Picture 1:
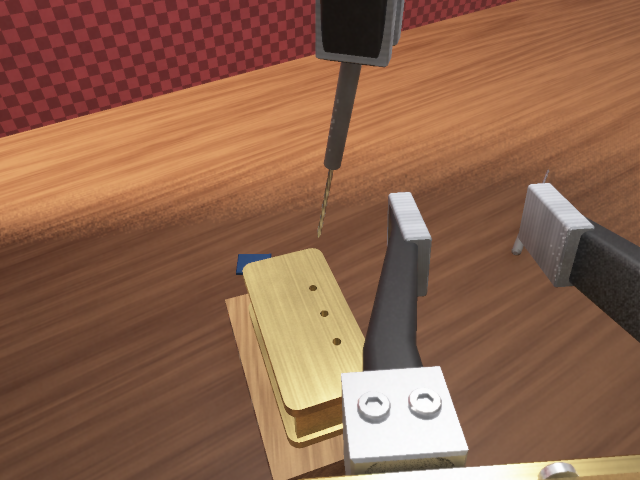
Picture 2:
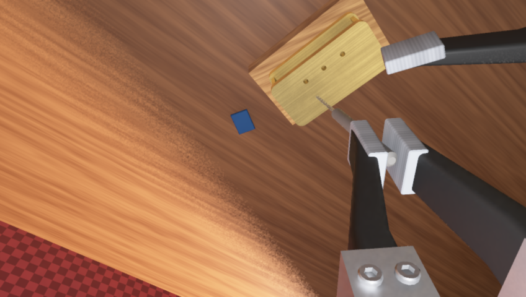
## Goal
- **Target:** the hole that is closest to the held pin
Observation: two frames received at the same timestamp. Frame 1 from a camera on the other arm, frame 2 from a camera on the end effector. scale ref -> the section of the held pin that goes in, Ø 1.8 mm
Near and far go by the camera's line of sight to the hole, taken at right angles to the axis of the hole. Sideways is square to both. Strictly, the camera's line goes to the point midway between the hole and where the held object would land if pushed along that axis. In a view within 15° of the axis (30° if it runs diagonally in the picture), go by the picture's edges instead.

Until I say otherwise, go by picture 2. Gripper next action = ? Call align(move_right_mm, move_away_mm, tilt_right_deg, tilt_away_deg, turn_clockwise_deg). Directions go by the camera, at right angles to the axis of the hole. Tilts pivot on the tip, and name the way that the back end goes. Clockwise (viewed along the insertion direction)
align(-2.5, 2.2, -9, 6, 0)
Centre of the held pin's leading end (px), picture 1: (318, 237)
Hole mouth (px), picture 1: (313, 288)
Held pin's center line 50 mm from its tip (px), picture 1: (335, 145)
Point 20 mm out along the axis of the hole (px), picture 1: (312, 258)
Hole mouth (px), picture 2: (305, 81)
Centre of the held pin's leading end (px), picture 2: (316, 95)
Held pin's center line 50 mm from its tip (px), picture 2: (342, 118)
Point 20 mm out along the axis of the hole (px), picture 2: (310, 91)
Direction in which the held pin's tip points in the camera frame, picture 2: [-0.14, -0.39, 0.91]
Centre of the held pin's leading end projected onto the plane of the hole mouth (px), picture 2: (308, 77)
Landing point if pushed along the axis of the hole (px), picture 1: (318, 291)
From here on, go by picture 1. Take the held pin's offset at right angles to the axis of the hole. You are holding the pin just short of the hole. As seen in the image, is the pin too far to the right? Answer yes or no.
Yes
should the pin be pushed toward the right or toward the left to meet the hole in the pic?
toward the left
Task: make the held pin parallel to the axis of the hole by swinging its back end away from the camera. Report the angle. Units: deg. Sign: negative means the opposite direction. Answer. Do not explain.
8.1
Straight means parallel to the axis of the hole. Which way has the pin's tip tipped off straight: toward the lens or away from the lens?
Away from the lens, by 8.1°.
